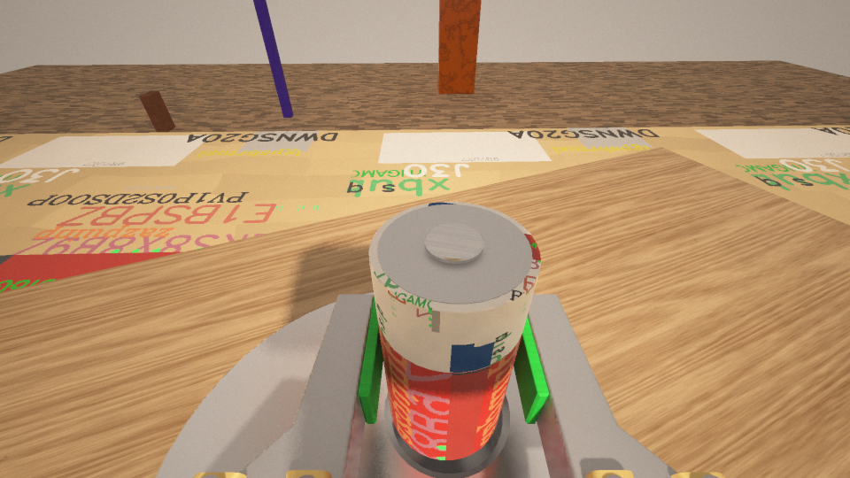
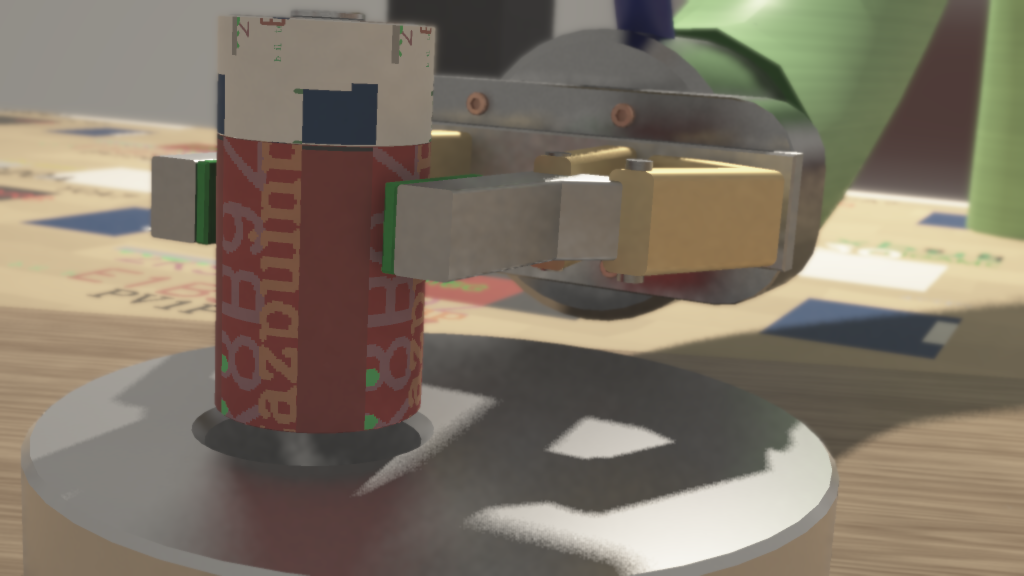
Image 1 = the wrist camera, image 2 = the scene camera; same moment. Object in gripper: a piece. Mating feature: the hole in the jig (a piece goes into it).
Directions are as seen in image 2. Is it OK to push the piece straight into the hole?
Yes. It's lined up and straight, so push it straight in.
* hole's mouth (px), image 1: (446, 406)
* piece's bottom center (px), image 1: (444, 400)
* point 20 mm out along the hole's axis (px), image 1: (449, 371)
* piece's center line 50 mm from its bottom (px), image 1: (451, 284)
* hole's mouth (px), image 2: (314, 425)
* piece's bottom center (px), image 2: (318, 403)
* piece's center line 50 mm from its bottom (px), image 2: (326, 92)
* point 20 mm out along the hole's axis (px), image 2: (317, 306)
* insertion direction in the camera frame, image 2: [-0.05, 0.98, 0.19]
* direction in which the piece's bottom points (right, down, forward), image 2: [-0.05, 0.98, 0.19]
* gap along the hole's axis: 4.0 mm
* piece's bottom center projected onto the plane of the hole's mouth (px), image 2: (318, 426)
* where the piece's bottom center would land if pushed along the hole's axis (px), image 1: (444, 406)
